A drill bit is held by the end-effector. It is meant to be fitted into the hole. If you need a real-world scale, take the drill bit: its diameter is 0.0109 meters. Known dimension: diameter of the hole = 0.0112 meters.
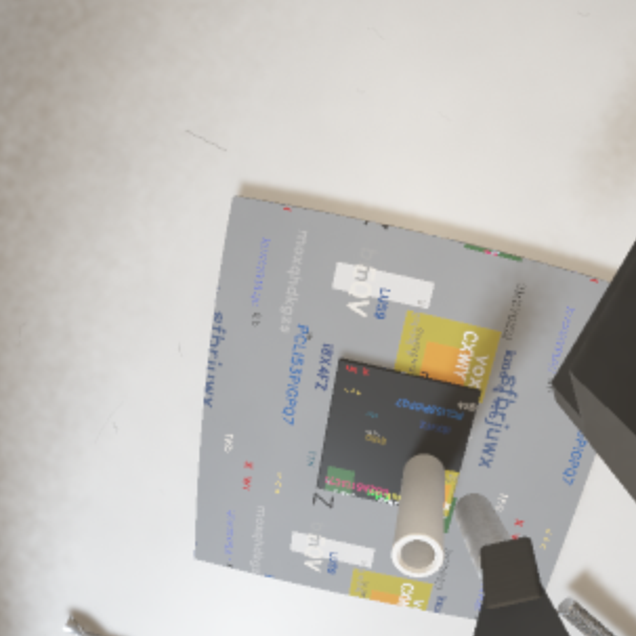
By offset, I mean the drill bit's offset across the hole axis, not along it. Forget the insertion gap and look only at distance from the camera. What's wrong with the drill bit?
Too close to the camera.

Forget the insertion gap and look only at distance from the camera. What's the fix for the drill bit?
Move it away from the camera.

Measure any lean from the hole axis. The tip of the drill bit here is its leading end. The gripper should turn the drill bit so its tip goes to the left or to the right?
So the tip goes to the right.

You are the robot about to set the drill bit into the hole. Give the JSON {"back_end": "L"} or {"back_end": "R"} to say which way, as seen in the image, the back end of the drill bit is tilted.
{"back_end": "R"}

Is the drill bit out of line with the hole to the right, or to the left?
right

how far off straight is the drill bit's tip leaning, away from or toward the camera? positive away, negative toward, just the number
+10°

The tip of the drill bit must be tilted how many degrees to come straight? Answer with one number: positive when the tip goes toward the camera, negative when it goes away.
+10°
